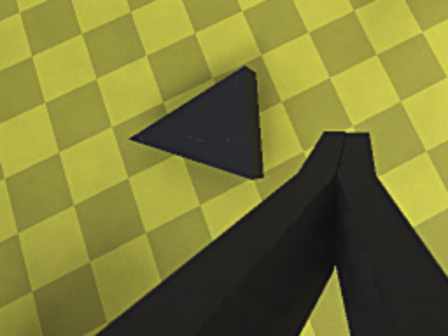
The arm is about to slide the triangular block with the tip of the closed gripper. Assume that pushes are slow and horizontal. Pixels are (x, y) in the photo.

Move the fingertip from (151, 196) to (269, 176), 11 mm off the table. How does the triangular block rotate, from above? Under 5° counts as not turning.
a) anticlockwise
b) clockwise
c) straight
a

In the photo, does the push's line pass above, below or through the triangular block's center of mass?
Below it

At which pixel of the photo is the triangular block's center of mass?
(216, 128)
